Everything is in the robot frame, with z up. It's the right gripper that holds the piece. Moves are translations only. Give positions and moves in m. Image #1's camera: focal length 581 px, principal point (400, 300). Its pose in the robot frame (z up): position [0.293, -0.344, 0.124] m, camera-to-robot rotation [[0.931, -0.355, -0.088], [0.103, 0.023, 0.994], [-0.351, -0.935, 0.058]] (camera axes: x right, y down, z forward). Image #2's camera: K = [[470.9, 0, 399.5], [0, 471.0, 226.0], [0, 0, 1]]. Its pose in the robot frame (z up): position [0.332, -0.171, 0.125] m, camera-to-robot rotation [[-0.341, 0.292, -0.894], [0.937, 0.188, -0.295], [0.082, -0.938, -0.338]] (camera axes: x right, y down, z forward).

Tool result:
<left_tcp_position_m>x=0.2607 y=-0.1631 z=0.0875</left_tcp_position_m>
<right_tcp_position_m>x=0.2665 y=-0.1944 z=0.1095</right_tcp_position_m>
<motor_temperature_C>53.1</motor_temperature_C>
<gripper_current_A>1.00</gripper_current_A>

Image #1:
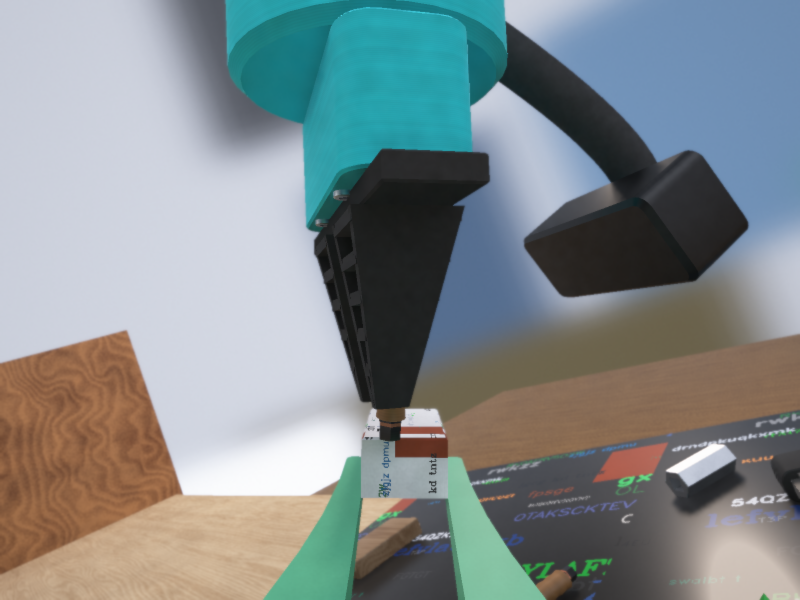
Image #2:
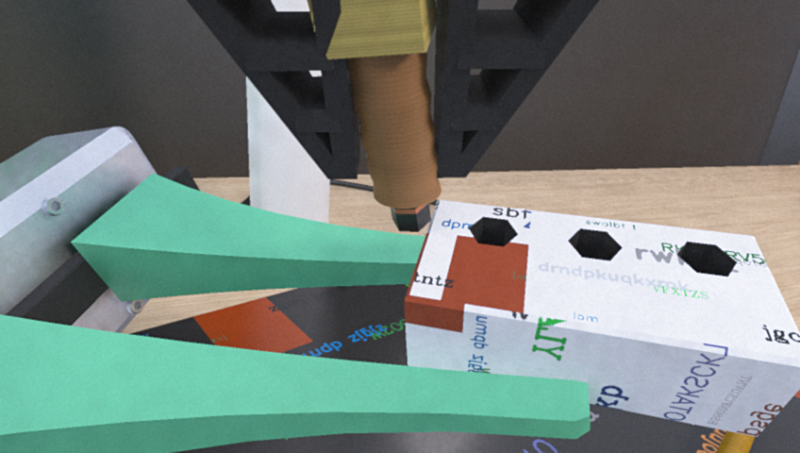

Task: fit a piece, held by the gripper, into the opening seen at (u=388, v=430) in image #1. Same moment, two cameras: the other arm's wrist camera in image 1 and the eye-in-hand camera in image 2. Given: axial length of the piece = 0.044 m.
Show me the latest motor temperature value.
53.1 C
